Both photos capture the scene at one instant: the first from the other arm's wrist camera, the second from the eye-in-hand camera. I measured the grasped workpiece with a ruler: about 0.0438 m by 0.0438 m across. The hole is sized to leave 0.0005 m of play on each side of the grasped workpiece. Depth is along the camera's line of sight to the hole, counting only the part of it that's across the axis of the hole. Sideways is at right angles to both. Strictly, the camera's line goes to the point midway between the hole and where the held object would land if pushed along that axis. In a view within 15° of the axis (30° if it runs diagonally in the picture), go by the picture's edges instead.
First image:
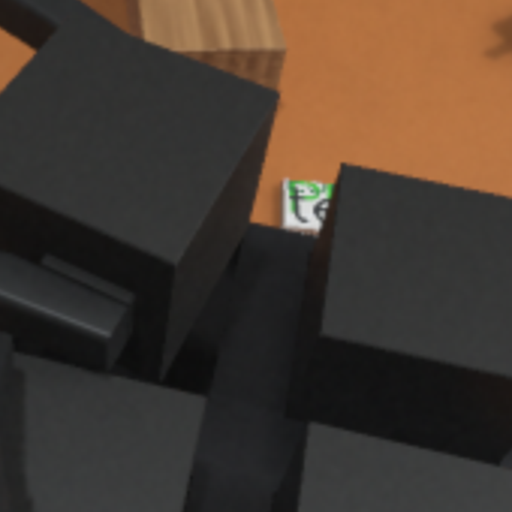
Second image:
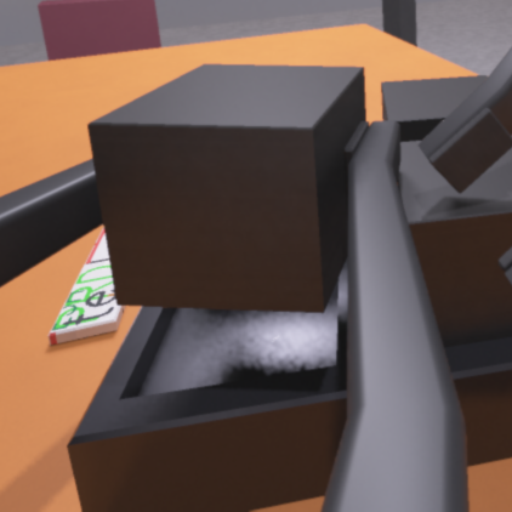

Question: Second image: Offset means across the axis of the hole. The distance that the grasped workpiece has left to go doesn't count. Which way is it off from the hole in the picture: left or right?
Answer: Right
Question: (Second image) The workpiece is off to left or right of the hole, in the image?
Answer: Right
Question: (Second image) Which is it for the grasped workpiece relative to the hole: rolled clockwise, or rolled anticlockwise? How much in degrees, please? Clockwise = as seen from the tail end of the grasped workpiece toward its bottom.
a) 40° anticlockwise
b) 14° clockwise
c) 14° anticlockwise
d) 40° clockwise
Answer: b
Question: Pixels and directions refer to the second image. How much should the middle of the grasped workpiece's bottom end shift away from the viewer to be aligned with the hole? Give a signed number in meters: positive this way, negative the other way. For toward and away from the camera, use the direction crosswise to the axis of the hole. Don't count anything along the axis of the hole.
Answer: 0.005
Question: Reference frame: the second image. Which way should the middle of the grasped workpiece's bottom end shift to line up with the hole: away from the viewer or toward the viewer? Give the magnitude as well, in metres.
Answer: 0.005 m away
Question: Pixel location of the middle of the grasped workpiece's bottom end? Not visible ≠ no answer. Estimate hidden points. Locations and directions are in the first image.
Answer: (113, 257)
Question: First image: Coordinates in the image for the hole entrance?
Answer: (131, 291)
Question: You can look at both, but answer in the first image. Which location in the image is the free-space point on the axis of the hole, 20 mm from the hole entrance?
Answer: (135, 239)
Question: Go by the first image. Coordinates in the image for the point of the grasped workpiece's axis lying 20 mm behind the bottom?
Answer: (115, 197)
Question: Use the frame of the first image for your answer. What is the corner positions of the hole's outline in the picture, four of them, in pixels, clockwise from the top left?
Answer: (66, 199), (243, 237), (208, 399), (7, 352)
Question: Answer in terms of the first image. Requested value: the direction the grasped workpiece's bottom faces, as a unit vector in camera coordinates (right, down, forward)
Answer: [-0.06, 0.61, 0.79]
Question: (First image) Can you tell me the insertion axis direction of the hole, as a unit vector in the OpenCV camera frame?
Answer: [-0.05, 0.63, 0.78]
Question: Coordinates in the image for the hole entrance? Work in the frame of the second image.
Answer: (249, 310)
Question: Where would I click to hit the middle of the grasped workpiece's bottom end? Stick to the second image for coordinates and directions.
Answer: (262, 248)
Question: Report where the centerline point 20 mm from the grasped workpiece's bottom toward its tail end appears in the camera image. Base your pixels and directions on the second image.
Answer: (255, 173)
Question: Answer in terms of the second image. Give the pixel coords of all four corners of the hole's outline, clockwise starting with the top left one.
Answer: (181, 268), (339, 248), (335, 365), (118, 399)
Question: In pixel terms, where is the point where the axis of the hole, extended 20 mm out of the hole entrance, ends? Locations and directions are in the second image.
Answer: (241, 242)
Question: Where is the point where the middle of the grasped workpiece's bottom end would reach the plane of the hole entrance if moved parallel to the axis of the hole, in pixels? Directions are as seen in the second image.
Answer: (269, 316)
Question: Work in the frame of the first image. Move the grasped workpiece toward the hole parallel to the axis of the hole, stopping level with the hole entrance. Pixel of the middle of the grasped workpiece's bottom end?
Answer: (111, 308)
